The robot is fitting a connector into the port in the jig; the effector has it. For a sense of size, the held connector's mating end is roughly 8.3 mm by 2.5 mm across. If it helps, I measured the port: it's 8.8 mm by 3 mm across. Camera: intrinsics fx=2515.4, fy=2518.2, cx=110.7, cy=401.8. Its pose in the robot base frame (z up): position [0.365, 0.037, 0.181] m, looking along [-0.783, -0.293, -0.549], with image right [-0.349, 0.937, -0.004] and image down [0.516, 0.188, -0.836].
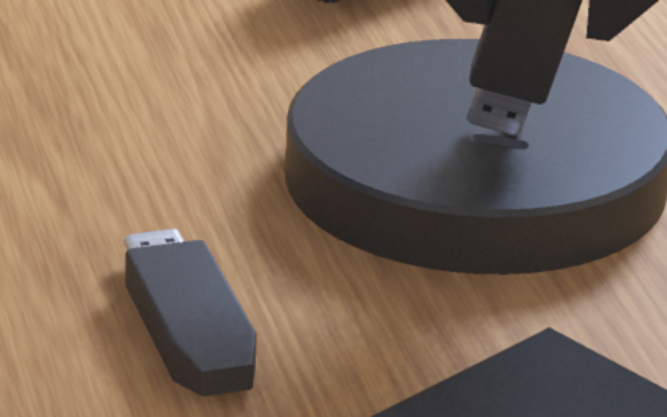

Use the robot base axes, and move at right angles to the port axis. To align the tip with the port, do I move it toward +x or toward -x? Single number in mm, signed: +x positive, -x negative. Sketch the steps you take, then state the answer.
Move to the right ≈ 1.1 mm, along [-0.19, 0.98, 0.00]
Move further from the camera ≈ -2.7 mm, along [-0.98, -0.19, 0.00]
x: 1.1 × -0.19 + -2.7 × -0.98 = 2.4 mm
Final answer: +2.4

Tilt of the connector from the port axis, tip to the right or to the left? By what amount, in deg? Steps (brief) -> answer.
Tip at (493, 126)
20 mm back along its center line: (534, 8)
If it were straight, that would be at (504, 0)
The difference has a component of 30.7 px to the right
At about 7.1 px/mm, that's 30.7 / 7.1 = 4.3 mm
Its top leans asin(4.3 / 20) = 12° that way, so its tip points to the left
Final answer: Left, 12°

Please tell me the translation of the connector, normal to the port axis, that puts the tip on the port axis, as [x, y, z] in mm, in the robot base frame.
[2.5, 1.6, 0.0]

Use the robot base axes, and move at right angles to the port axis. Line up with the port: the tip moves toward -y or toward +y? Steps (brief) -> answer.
Move to the right ≈ 1.1 mm, along [-0.19, 0.98, 0.00]
Move further from the camera ≈ -2.7 mm, along [-0.98, -0.19, 0.00]
y: 1.1 × 0.98 + -2.7 × -0.19 = 1.6 mm
Final answer: +y

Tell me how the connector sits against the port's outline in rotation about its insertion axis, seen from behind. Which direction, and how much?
Counterclockwise, 11 degrees

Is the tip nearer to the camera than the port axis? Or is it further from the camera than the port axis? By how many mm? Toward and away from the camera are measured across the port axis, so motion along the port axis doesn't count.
Further, 2.7 mm

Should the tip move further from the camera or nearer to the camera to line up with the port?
Nearer

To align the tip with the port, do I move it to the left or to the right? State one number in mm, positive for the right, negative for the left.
+1.1

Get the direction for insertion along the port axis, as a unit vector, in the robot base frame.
[0.00, 0.00, -1.00]
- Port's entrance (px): (499, 141)
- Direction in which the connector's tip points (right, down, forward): [-0.20, 0.78, 0.60]
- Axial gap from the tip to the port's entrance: 1.0 mm
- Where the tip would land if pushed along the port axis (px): (492, 132)
